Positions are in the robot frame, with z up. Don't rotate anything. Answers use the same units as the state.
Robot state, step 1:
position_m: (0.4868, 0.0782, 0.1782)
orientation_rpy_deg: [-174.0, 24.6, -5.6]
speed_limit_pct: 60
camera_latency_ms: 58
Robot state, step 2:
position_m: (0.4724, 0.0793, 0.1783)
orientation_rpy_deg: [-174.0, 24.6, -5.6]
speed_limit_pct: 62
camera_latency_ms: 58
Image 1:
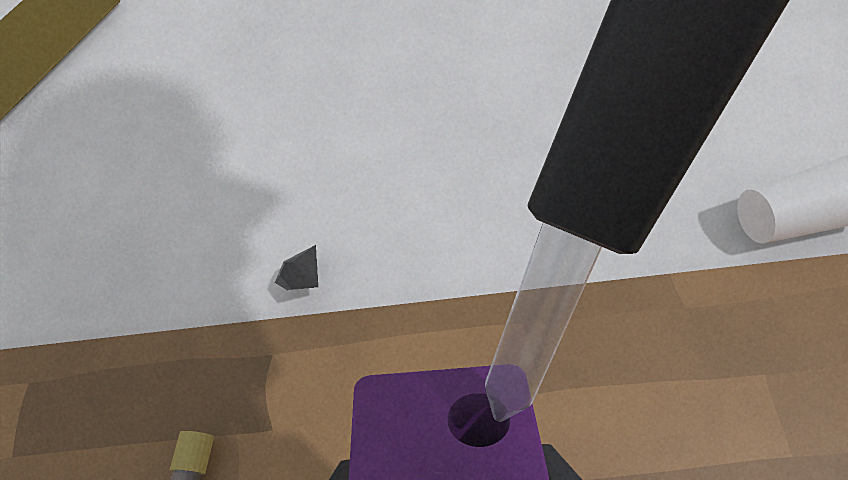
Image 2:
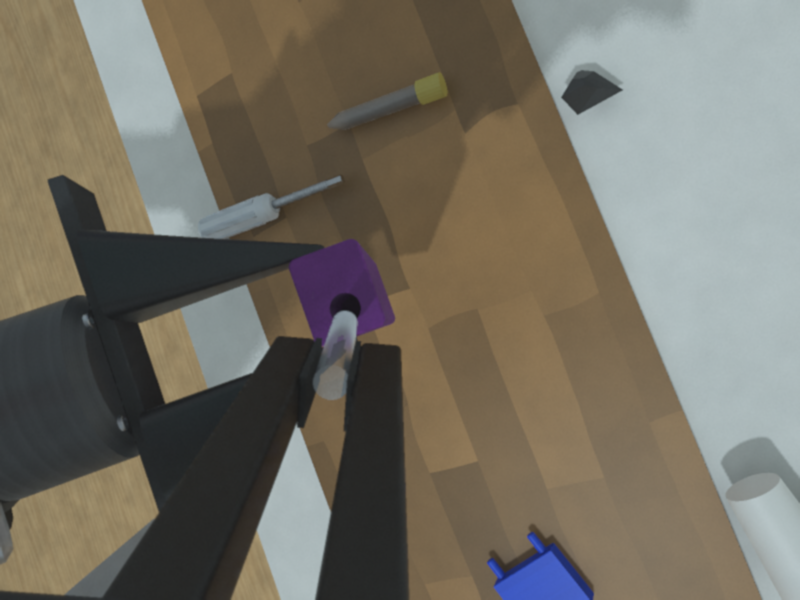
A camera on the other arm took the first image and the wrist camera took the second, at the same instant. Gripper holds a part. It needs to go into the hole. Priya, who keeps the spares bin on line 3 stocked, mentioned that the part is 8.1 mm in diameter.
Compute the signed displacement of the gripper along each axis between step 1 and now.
(-0.0144, 0.0011, 0.0001)

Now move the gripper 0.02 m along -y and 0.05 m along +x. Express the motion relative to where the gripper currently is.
(0.0500, -0.0200, 0.0000)

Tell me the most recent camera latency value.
58 ms
